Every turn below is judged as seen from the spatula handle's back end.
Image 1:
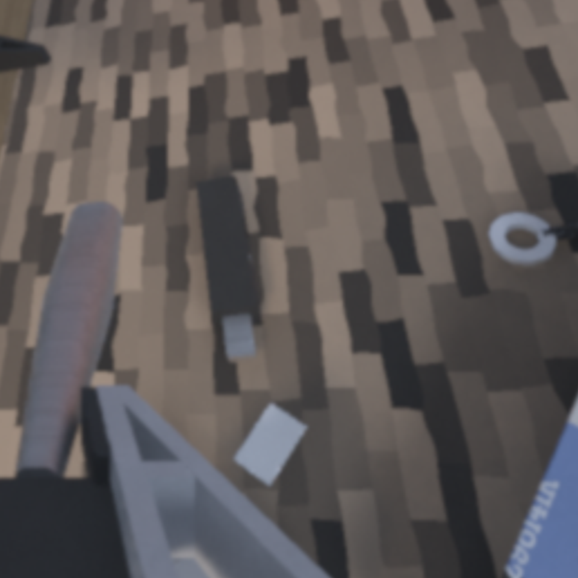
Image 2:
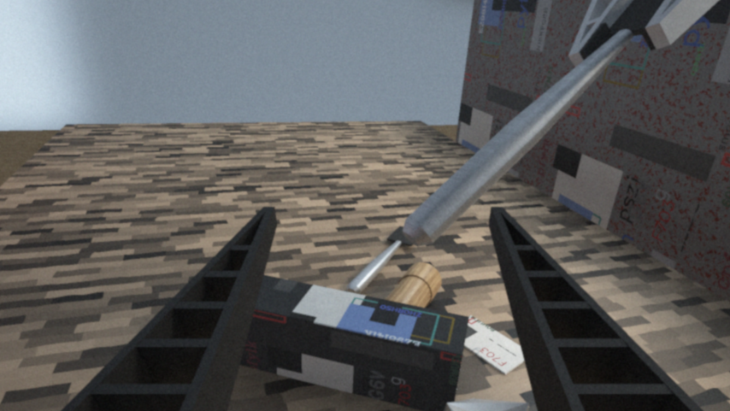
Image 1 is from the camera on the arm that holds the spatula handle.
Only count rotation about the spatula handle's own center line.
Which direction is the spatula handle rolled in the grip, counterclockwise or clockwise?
counterclockwise

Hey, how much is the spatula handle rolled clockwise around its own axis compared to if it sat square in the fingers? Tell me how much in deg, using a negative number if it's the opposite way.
-7.0
